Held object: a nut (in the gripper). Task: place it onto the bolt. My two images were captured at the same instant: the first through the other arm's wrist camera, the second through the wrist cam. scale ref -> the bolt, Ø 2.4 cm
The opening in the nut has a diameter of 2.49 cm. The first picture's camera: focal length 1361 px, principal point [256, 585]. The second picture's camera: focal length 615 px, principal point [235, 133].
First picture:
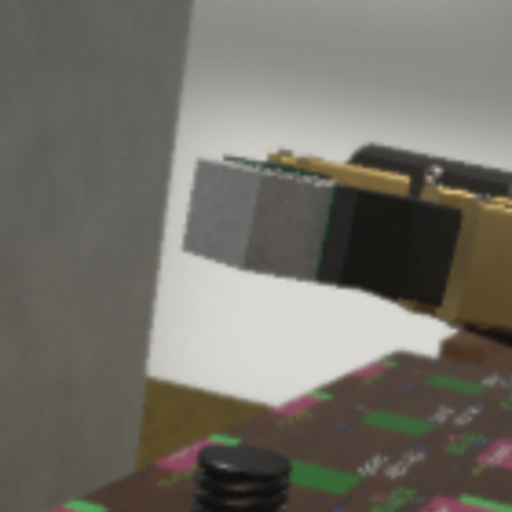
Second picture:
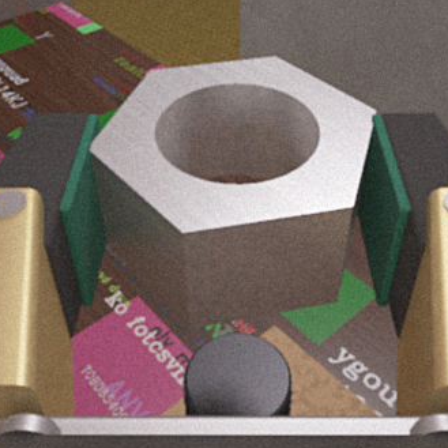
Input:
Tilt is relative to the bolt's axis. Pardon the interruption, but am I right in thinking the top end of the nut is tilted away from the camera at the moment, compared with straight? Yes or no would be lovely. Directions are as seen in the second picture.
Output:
No

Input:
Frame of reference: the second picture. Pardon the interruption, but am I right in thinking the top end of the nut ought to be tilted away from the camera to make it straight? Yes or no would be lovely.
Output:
Yes
